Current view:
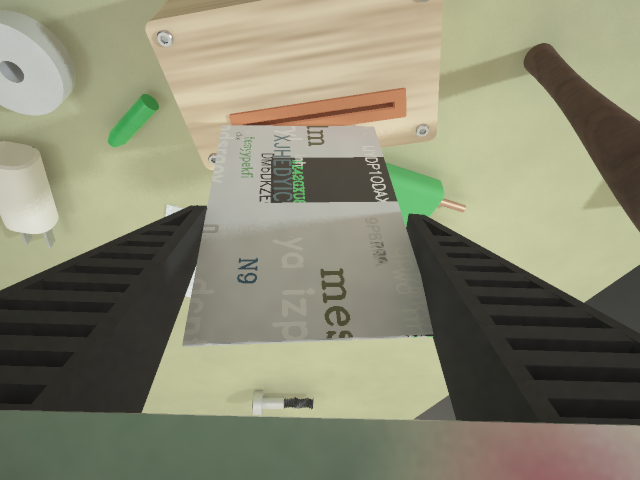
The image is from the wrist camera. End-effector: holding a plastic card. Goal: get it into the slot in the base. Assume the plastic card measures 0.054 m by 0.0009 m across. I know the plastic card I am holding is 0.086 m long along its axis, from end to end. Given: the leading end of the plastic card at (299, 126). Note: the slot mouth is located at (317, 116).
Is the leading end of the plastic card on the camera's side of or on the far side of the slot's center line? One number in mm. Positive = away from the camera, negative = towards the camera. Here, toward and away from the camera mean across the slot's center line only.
1.6
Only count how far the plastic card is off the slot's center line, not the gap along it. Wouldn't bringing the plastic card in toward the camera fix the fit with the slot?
Yes
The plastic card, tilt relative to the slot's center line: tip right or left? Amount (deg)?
Left, 4°
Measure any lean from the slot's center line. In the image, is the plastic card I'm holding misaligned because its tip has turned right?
No
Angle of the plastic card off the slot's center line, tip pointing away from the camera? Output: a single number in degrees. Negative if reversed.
0
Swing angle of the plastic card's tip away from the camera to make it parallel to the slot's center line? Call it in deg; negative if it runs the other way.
0
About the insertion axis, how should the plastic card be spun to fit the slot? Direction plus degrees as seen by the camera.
CCW 12°
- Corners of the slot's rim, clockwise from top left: (245, 124), (391, 103), (391, 107), (246, 128)
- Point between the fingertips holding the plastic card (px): (308, 221)
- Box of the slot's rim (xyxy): [245, 103, 391, 128]
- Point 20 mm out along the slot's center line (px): (316, 146)
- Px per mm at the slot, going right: 2.8
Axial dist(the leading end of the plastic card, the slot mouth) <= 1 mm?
No
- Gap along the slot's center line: 5.2 mm
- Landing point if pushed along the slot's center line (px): (299, 119)
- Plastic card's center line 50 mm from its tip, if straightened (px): (291, 222)
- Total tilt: 4°
